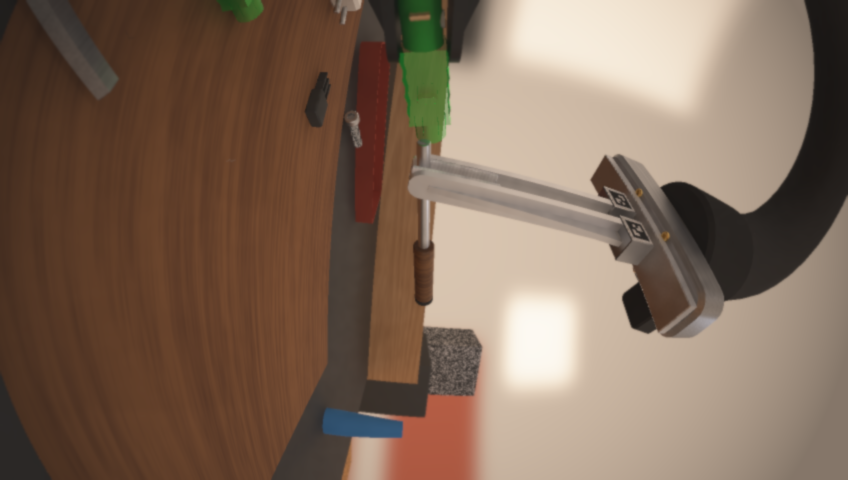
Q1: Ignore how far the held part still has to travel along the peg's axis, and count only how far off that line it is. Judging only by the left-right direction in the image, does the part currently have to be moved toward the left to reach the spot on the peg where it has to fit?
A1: Yes
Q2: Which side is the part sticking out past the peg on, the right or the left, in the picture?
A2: right
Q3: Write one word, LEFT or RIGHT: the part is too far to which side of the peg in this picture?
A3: RIGHT
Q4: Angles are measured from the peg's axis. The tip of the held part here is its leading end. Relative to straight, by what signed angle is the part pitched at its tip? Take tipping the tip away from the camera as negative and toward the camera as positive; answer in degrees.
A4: -15.3°
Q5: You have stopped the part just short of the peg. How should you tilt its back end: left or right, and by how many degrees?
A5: Right, 4.1°
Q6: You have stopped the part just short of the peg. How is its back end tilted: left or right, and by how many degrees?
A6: Left, 4.1°
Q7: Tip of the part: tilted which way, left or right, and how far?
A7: 4.1° to the right
